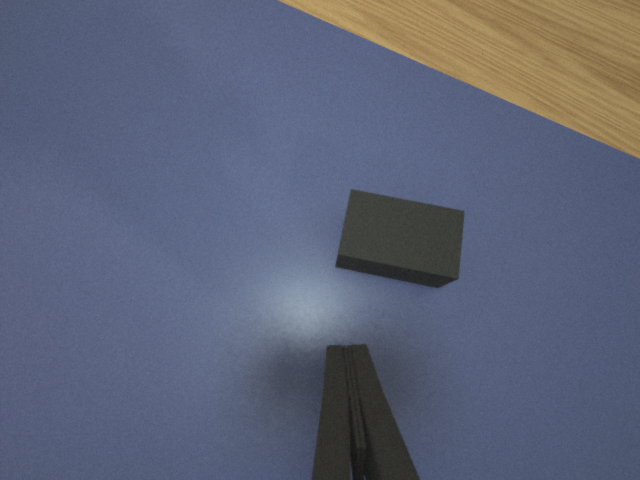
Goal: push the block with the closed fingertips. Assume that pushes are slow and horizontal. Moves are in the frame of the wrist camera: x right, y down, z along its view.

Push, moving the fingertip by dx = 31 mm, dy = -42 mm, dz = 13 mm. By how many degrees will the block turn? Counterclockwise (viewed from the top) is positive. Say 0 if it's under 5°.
24

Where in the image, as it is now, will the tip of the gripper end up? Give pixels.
[420, 250]

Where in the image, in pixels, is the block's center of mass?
[396, 240]

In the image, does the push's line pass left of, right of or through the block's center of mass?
Right of it

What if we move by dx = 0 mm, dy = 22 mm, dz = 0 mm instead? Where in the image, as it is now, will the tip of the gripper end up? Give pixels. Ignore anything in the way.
[346, 427]
